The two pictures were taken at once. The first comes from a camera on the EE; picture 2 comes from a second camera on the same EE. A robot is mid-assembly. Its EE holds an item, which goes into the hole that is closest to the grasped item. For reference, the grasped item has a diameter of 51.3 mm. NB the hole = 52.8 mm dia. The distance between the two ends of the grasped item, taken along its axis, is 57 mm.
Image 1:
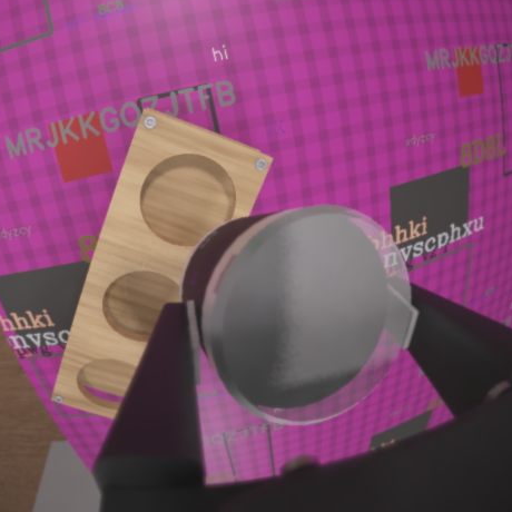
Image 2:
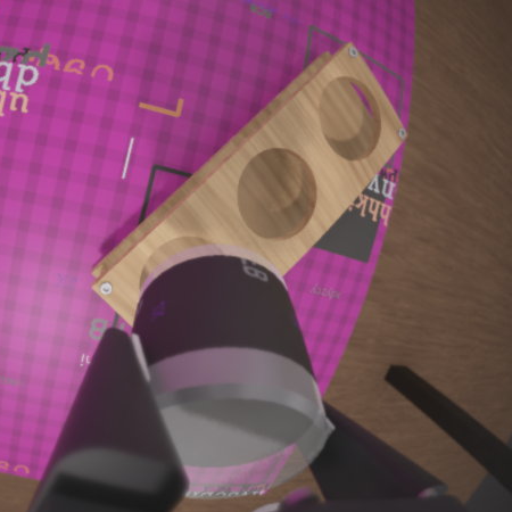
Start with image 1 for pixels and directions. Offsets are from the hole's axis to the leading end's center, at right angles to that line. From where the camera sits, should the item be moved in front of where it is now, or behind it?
in front

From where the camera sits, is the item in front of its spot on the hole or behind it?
behind

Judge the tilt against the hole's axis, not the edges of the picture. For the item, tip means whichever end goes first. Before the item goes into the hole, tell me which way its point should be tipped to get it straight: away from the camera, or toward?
Toward

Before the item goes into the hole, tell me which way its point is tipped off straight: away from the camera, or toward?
Away

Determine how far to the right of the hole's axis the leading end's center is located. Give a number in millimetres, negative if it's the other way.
13

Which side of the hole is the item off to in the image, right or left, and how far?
Right, 13 mm

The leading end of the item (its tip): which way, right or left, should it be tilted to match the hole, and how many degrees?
Right, 11°

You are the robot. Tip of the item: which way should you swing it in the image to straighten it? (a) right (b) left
a
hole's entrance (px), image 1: (188, 201)
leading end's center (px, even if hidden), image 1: (249, 287)
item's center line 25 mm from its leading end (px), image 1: (275, 299)
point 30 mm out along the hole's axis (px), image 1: (192, 219)
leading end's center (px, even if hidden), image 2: (213, 308)
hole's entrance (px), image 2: (186, 283)
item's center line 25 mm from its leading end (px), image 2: (216, 362)
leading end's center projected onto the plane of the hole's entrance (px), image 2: (167, 254)
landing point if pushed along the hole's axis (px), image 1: (219, 218)
